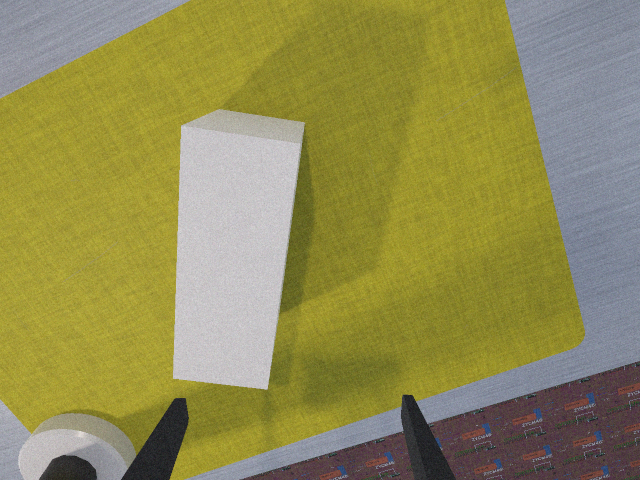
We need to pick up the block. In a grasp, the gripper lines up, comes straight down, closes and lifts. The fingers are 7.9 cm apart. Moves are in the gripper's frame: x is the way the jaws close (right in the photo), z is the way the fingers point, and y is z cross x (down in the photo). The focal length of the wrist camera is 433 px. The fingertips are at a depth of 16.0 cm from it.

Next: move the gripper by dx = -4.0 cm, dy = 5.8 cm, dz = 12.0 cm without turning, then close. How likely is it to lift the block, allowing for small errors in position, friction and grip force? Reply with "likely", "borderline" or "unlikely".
borderline

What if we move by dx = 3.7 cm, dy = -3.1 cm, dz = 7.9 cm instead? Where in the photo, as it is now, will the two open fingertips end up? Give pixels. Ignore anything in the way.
(295, 246) and (449, 244)
